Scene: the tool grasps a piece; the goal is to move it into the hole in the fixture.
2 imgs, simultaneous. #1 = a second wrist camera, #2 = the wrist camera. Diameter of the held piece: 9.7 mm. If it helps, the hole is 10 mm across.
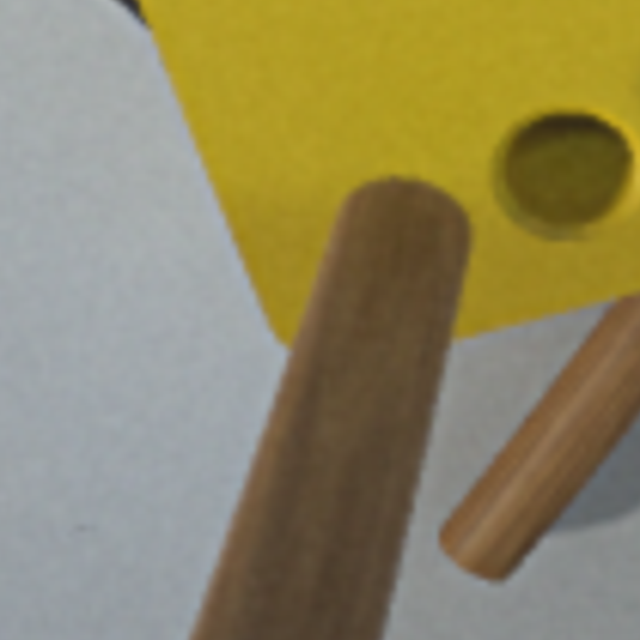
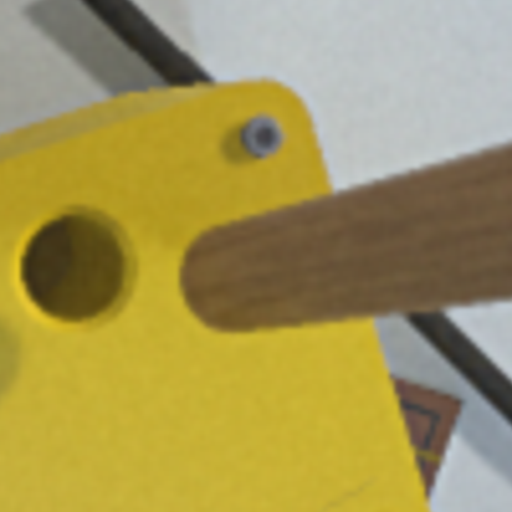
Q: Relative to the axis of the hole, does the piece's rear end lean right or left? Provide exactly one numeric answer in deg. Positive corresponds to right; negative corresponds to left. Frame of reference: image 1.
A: -4
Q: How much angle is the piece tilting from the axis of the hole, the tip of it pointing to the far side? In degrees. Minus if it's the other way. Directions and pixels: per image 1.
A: -9
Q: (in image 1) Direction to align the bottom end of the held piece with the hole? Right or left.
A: Right
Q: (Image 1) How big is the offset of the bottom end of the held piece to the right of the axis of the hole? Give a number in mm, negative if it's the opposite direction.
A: -11.6
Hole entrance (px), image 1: (569, 174)
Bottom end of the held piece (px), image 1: (404, 232)
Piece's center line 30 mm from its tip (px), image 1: (324, 511)
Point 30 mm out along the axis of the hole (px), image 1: (574, 366)
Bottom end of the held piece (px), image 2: (231, 278)
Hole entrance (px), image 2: (75, 269)
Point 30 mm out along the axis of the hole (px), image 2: (158, 300)
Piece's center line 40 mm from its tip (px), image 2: (460, 232)
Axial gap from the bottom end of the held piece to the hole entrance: 11.1 mm
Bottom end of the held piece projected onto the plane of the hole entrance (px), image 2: (195, 269)
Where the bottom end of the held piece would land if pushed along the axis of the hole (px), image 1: (414, 170)
